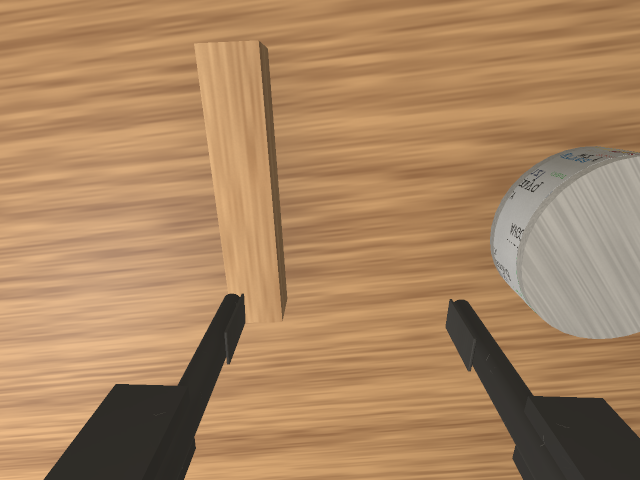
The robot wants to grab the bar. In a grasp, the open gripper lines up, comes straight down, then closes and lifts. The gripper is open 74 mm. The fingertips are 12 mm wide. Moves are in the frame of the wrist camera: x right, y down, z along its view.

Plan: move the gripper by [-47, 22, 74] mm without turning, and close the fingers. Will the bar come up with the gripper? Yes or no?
No

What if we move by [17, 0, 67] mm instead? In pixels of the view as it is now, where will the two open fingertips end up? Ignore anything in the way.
[299, 286] and [436, 289]

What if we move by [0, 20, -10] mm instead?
[239, 372] and [457, 378]

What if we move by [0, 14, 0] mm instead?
[245, 345] and [447, 350]

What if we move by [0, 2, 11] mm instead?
[250, 308] and [438, 313]

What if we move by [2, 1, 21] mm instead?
[259, 300] and [434, 304]

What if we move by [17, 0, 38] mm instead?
[298, 293] and [457, 297]

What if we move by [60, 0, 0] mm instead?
[407, 307] and [610, 313]

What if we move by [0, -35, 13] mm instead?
[251, 215] and [436, 219]
